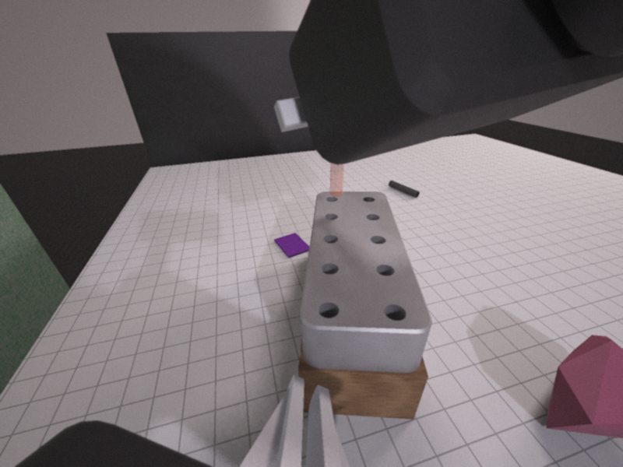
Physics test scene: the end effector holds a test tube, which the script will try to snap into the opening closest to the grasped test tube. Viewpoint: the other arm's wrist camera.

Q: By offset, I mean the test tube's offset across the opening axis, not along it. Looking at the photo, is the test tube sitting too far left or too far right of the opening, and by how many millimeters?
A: Too far right, 4 mm
